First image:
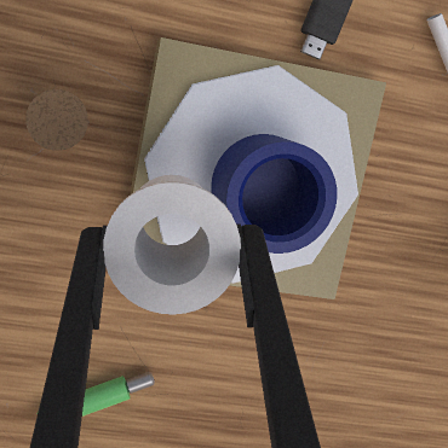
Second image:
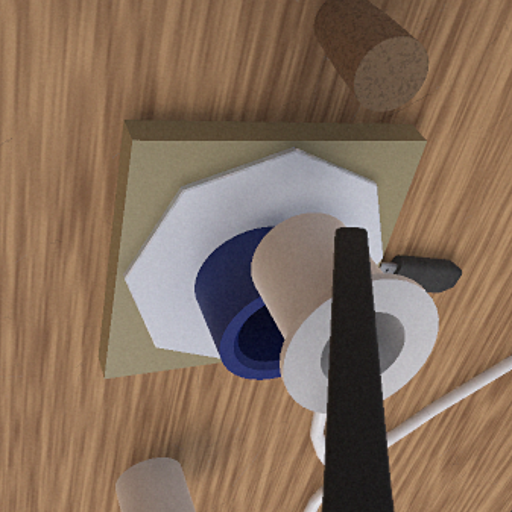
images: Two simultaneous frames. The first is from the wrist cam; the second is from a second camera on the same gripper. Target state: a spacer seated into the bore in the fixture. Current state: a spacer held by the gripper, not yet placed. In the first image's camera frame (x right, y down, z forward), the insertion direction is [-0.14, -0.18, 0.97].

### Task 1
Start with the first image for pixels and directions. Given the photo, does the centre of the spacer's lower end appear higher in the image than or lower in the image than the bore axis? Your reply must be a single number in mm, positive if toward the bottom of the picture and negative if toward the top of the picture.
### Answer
1.7
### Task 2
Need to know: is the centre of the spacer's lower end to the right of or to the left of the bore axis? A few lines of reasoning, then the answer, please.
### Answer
Leading end at (171, 215), bore at (282, 198)
Gap along the axis ≈ 11.4 mm
Pushed straight in, it lands at (166, 207)
Its miss has a component of 116.1 px to the left
Scale that way ≈ 3.02 px/mm
Offset = 116.1 / 3.02 = 38.4 mm
Final answer: left
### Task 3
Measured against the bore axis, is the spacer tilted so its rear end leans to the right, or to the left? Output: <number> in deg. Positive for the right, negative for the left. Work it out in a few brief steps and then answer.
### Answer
Leading end at (171, 215)
30 mm back along its center line: (172, 245)
If it were straight, that would be at (188, 243)
The difference has a component of 16.4 px to the left
At about 3.9 px/mm, that's 16.4 / 3.9 = 4.2 mm
Its rear end leans asin(4.2 / 30) = 8° that way, so its leading end points to the right
Final answer: -8
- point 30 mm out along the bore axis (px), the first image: (316, 220)
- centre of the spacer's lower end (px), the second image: (303, 259)
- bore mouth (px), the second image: (285, 333)
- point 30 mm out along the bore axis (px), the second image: (327, 418)
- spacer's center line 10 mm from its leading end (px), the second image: (319, 283)
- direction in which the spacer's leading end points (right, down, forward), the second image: [-0.40, -0.53, 0.75]
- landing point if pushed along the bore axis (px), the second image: (285, 229)
